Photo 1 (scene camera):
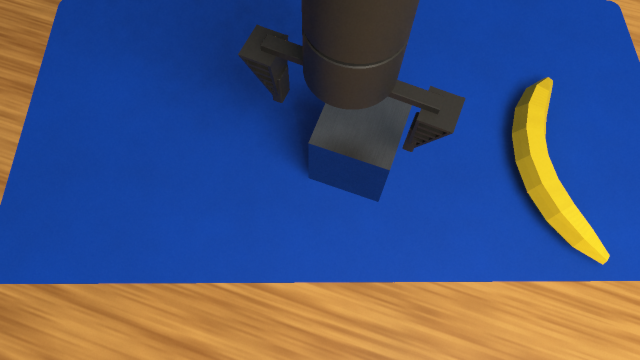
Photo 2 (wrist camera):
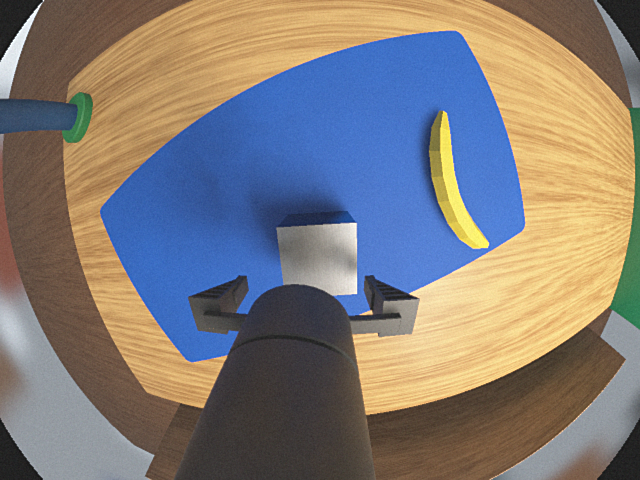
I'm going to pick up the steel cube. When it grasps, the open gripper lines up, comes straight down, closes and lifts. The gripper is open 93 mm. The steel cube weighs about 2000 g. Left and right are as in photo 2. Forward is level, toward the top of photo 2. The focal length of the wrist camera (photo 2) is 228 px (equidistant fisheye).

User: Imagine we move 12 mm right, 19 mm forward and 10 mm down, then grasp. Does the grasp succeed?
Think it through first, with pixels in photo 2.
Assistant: Open fingertips: (262, 257) and (377, 256)
Their height above the table: 69 mm
Way in: clear.
Between the pads: nothing. They close 5 mm short of it.
Answer: No

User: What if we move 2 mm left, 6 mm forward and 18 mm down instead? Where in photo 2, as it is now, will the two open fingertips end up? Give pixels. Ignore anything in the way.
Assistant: (251, 267) and (358, 267)

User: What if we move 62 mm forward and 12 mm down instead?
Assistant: (245, 204) and (365, 202)

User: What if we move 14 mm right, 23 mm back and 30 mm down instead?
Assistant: (274, 291) and (371, 290)

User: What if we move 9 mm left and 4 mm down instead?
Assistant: (239, 280) and (351, 281)
